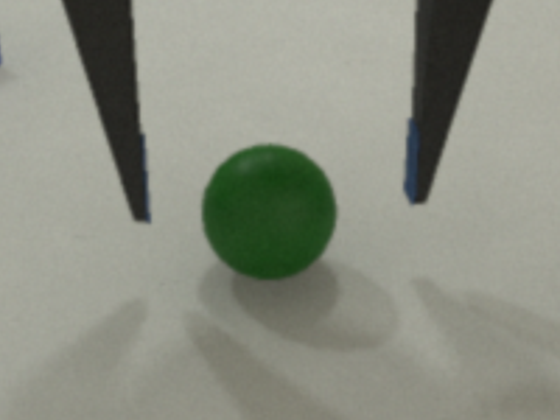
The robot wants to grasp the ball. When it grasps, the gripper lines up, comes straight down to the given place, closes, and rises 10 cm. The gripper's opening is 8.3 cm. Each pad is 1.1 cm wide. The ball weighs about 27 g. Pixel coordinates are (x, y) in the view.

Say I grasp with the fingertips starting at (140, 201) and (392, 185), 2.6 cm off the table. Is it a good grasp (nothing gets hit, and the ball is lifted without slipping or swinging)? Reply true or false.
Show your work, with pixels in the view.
Way in: clear.
The fingers overlap it by 1.8 cm from their tips.
Width at the pads: 4.2 cm
Once gripped, the pads press on it about 10° from head-on.
Weight: about 27 g
Center of mass: (269, 211), 0.5 cm horizontally from the middle of where it's gripped
The pads can hold that.
Answer: true
